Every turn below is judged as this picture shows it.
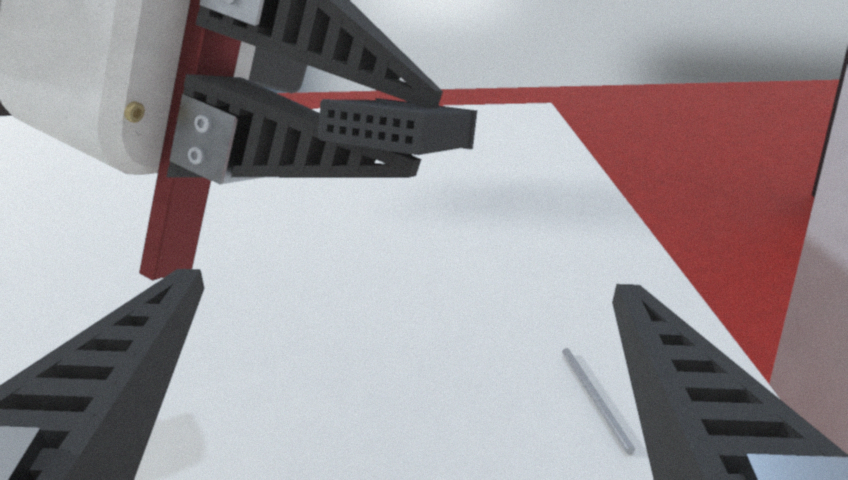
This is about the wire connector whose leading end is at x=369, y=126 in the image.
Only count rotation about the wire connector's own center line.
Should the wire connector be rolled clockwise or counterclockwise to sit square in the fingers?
Clockwise
